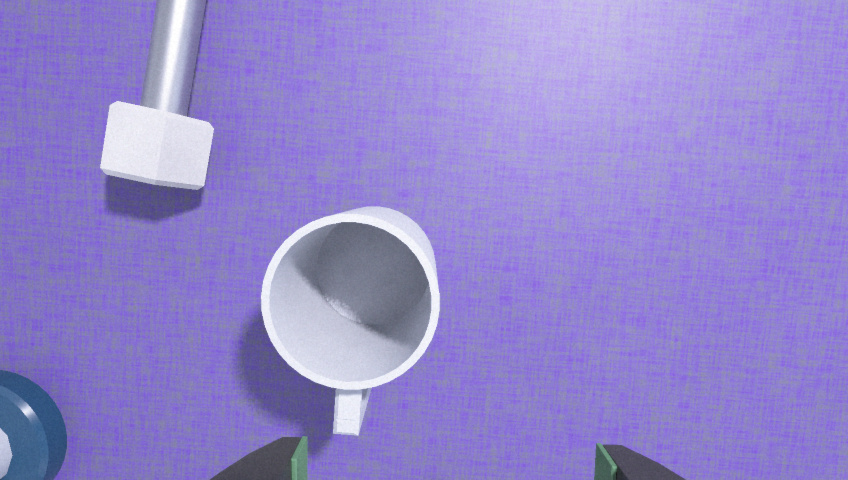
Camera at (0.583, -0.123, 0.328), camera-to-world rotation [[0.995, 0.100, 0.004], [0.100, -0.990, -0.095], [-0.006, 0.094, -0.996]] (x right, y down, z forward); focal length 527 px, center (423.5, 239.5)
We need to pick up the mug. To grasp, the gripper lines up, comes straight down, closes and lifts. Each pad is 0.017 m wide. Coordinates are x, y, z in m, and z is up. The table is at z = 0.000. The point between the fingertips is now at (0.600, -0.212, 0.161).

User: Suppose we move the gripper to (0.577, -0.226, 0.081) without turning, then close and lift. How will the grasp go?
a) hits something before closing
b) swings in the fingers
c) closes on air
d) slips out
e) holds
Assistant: e

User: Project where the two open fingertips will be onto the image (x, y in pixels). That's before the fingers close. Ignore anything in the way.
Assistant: (296, 399) and (492, 404)

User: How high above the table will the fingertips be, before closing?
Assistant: 0.081 m

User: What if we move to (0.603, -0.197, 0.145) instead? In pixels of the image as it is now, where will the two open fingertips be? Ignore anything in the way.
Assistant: (330, 399) and (595, 405)

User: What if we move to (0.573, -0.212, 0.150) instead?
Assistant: (238, 437) and (508, 443)

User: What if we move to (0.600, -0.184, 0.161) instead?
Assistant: (314, 379) and (605, 386)

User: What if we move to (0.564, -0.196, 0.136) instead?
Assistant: (231, 376) and (484, 382)

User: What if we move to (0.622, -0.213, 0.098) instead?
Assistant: (388, 396) and (599, 400)

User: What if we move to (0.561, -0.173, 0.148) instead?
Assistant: (215, 323) and (487, 330)
